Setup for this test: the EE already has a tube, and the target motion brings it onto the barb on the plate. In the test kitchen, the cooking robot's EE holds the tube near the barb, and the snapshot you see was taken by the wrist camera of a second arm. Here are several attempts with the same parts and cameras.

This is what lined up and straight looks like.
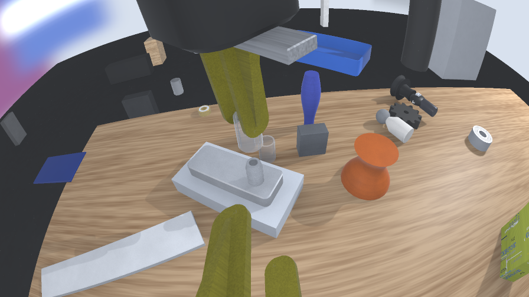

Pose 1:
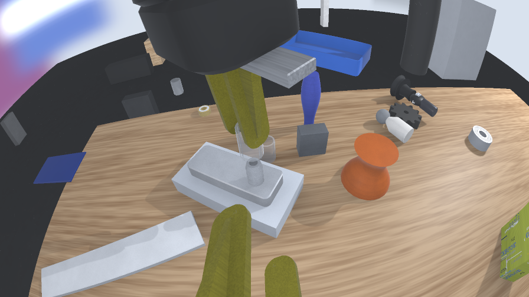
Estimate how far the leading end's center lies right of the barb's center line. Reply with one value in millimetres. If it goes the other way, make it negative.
-0.1
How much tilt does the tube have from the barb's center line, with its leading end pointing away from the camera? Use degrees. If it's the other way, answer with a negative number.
0
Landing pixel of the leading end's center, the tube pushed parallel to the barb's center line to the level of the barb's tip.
[253, 162]

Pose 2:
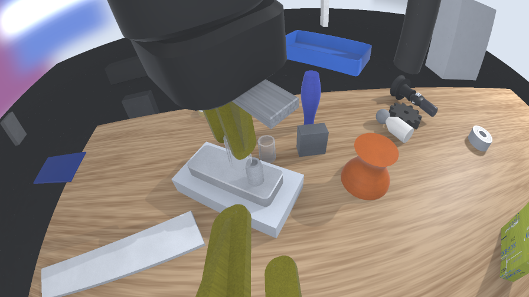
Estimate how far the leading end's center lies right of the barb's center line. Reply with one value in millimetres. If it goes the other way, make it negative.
-9.4
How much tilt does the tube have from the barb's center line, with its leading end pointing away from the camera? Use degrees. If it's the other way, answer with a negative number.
0
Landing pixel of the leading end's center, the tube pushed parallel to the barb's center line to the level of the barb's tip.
[240, 161]

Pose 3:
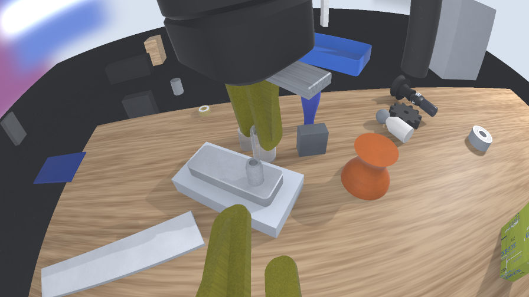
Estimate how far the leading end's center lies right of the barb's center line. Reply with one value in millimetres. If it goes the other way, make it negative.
9.3
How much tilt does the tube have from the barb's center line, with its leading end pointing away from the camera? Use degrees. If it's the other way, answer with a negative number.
0
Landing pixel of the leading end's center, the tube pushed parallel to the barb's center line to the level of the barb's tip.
[264, 155]

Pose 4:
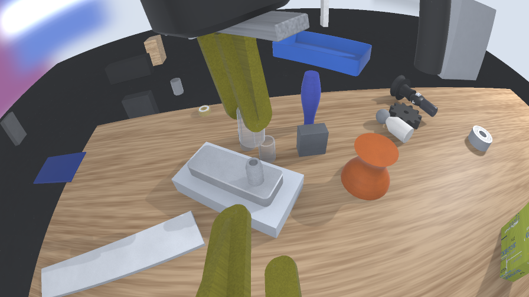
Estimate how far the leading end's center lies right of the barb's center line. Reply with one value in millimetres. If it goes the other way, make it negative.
1.6
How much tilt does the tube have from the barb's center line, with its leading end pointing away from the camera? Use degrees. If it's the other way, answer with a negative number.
4
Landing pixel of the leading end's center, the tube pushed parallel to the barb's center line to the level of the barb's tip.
[255, 161]

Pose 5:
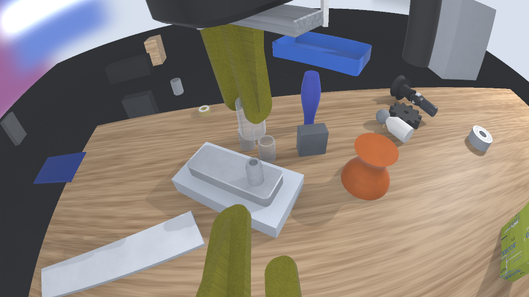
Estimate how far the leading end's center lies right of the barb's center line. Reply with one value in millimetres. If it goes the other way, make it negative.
2.8
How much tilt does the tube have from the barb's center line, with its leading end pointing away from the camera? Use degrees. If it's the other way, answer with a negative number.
0
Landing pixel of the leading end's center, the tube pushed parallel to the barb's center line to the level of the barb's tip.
[256, 160]

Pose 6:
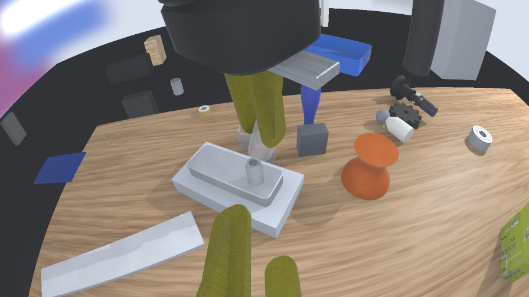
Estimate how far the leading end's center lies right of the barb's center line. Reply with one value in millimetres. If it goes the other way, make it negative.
5.6
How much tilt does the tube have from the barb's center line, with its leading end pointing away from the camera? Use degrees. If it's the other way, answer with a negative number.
-4
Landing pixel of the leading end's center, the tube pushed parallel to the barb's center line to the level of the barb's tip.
[260, 160]
